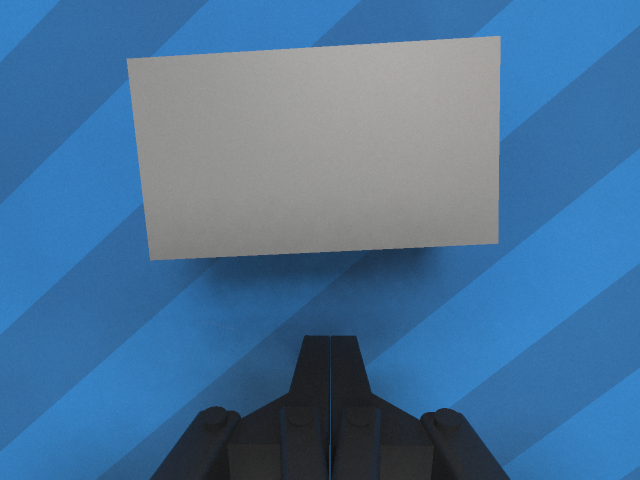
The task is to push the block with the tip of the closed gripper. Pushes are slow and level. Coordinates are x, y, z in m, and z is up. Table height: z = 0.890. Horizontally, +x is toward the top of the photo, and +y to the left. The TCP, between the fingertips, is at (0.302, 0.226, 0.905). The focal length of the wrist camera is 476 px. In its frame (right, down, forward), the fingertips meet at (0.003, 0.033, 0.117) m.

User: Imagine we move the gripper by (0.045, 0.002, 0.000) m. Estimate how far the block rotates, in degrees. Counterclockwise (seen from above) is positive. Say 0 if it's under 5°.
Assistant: 0

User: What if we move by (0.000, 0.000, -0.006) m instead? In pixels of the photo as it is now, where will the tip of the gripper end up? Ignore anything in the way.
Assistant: (330, 363)

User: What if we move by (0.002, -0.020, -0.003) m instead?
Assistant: (411, 365)

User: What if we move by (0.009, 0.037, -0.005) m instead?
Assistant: (185, 333)

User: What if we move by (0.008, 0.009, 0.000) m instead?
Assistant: (294, 344)
